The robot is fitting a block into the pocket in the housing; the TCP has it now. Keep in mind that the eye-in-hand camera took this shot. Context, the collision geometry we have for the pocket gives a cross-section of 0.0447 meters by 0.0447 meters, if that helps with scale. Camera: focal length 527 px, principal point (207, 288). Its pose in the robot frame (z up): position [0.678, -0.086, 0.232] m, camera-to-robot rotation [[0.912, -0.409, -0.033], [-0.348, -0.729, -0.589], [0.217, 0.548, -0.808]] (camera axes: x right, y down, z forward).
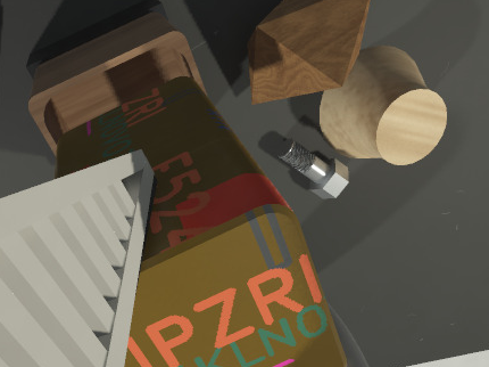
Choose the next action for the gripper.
It's lined up and straight, so push it straight in.
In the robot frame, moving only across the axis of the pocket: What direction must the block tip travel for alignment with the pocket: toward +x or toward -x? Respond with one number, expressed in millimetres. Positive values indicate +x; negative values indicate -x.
-1.4
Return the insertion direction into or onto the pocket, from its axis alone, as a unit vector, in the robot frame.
[0.00, 0.00, -1.00]
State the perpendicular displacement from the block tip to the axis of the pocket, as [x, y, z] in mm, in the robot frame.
[-1.4, -0.9, 0.0]
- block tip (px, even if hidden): (154, 171)
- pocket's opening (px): (139, 142)
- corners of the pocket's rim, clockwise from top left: (33, 104), (178, 36), (230, 174), (106, 231)
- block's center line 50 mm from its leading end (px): (186, 274)
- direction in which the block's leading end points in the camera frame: [-0.20, -0.56, 0.81]
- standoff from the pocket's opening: 27.4 mm
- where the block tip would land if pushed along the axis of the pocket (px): (142, 137)
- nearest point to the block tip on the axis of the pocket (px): (150, 176)
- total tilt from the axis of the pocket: 1 deg
